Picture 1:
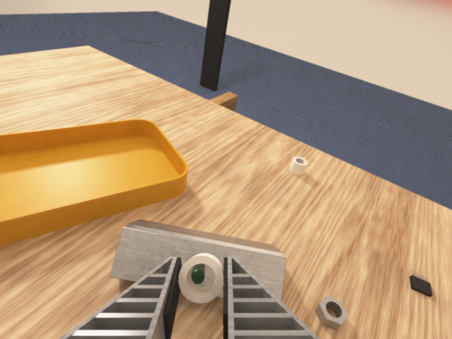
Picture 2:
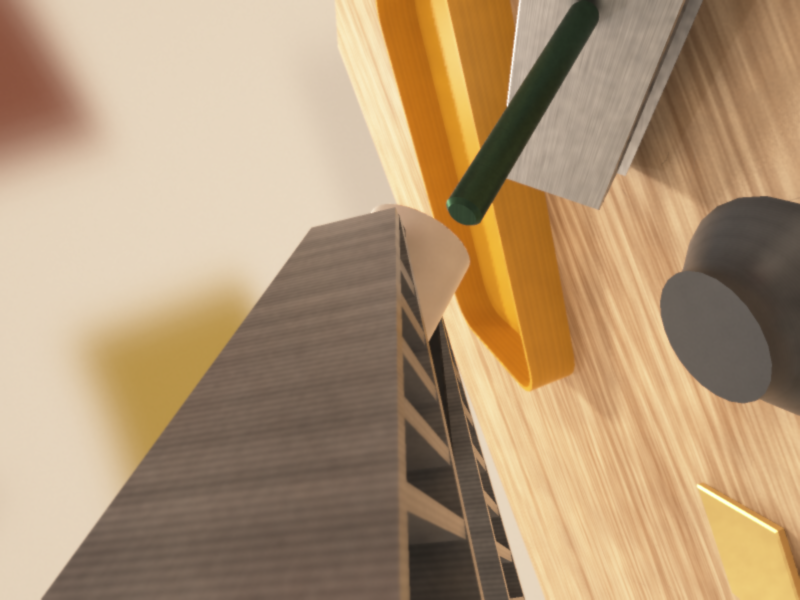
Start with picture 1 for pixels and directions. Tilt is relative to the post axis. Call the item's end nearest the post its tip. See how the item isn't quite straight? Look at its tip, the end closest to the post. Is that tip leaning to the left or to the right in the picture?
Right

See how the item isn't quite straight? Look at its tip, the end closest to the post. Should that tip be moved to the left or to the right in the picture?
Left

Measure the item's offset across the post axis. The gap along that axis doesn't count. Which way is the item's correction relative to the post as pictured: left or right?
Left

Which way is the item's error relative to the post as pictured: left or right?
Right

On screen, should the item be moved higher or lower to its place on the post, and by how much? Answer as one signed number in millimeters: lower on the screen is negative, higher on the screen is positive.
-3 mm

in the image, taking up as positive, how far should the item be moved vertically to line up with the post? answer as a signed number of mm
-3 mm
